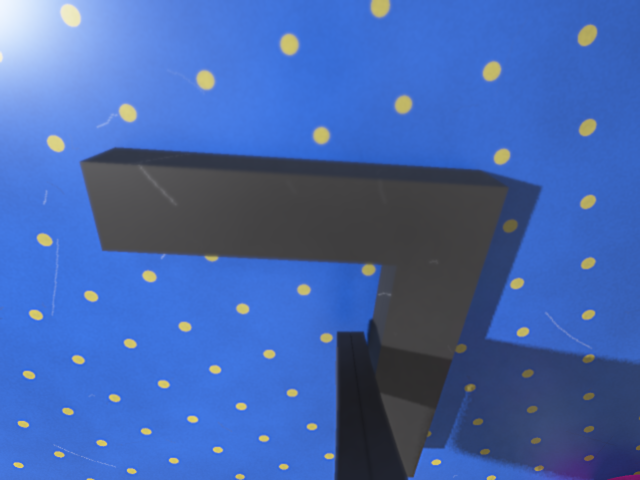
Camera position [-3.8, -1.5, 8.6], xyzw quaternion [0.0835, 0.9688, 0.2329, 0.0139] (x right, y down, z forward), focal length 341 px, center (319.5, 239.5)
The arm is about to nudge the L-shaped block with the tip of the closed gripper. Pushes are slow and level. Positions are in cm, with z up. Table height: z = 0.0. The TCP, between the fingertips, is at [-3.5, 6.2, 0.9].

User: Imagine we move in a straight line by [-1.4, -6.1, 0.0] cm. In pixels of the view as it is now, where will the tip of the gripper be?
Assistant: [377, 133]

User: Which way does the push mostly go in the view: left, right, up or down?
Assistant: up

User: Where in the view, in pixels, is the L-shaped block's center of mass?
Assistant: [356, 301]

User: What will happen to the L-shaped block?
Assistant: It slides along with almost no turn.
